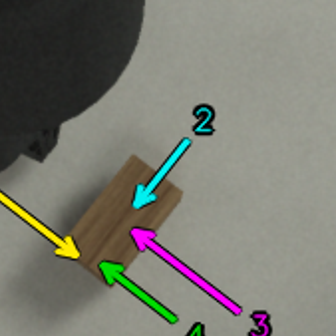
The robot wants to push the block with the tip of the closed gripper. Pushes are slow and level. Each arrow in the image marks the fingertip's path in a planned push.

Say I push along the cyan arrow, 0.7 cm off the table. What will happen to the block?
It slides along with almost no turn.
